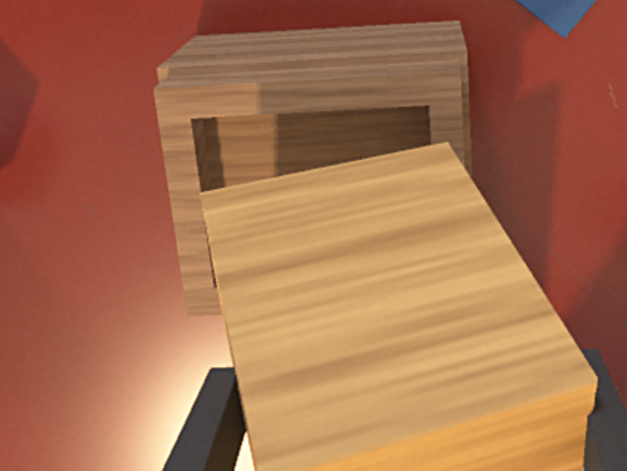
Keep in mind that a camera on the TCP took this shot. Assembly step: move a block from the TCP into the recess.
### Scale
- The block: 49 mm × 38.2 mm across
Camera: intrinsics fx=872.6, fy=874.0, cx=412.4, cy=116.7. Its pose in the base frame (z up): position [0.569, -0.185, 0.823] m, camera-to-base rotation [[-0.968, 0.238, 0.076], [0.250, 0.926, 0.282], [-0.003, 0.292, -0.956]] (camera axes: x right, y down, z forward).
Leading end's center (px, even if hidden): (333, 239)
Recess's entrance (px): (318, 199)
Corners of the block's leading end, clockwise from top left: (202, 192), (444, 143), (442, 278), (228, 331)
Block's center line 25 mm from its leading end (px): (367, 326)
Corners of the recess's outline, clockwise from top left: (190, 118), (429, 105), (438, 276), (214, 287)
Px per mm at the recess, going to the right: 4.6
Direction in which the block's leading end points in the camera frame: [-0.32, -0.53, 0.79]
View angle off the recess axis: 23°
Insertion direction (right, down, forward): [0.00, -0.29, 0.96]
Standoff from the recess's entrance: 12.8 mm
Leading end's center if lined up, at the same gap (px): (311, 223)
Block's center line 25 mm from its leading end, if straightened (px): (321, 299)
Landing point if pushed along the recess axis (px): (339, 214)
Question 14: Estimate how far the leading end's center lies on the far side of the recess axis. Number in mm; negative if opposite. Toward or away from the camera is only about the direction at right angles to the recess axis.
2.3
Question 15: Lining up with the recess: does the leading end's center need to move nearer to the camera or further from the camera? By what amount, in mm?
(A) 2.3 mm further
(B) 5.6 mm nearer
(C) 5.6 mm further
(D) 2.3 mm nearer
D
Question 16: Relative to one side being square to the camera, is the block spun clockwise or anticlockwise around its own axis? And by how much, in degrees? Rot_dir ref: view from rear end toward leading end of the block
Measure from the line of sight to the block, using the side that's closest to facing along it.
12° clockwise
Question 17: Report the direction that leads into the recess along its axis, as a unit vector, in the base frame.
[0.00, 0.00, -1.00]
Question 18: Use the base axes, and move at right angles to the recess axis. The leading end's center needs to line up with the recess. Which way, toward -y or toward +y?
-y
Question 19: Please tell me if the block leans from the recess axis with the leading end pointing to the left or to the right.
Left
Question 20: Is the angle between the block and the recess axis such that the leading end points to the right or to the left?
Left
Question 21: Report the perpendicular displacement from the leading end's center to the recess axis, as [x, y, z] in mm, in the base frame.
[3.5, -4.6, 0.0]
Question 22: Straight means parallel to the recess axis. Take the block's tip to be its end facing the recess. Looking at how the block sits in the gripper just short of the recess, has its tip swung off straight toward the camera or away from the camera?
Its tip has swung 11° toward the camera.
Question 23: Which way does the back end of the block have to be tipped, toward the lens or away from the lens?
Toward the lens
